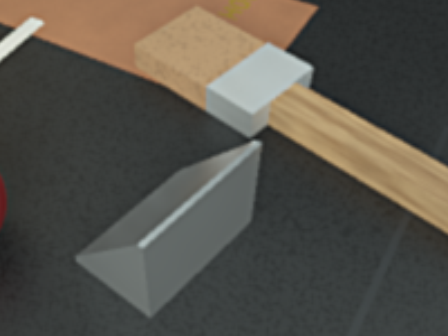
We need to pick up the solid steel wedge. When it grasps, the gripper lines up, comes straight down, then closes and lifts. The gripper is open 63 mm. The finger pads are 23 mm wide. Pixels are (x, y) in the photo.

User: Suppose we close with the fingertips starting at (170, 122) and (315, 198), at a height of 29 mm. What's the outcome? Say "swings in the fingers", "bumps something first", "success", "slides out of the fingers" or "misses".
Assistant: swings in the fingers
